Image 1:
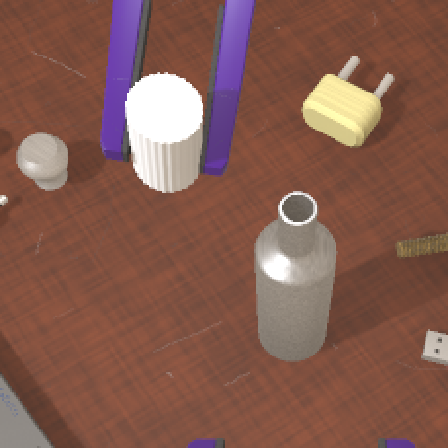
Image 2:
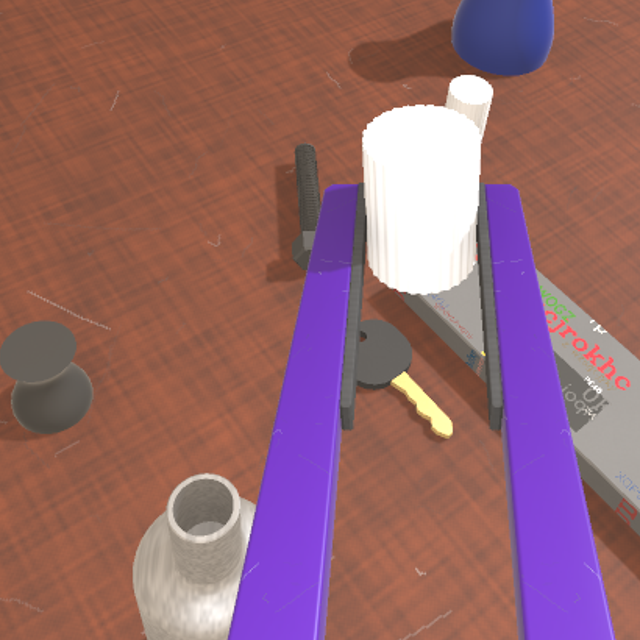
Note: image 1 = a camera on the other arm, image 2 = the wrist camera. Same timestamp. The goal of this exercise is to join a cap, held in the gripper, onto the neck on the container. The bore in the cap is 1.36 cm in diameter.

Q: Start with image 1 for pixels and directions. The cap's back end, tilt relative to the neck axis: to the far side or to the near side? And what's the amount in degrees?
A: 9° to the near side

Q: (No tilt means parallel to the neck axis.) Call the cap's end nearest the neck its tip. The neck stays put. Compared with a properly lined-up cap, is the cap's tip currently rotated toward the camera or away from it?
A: The tip is rotated 9° away from the camera.

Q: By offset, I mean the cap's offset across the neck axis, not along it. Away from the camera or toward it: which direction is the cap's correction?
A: Away from the camera.

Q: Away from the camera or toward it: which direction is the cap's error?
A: Toward the camera.

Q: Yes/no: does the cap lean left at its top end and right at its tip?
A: no

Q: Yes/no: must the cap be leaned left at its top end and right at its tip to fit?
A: yes

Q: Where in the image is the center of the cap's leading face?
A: x=167, y=161

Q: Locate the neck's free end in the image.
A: x=298, y=208

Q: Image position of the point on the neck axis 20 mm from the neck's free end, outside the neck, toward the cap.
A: x=300, y=168

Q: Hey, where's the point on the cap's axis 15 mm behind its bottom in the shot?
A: x=165, y=128

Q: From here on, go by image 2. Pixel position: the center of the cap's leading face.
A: x=421, y=256

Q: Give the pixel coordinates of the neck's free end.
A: x=203, y=506

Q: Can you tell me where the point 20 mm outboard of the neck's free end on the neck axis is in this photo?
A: x=197, y=453

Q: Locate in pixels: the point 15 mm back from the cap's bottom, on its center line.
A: x=421, y=182

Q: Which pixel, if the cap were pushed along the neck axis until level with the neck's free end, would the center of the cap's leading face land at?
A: x=391, y=408

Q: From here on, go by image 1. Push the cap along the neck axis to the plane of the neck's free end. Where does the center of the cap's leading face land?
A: x=187, y=259

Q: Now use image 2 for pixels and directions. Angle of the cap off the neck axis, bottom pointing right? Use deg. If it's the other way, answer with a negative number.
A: 7
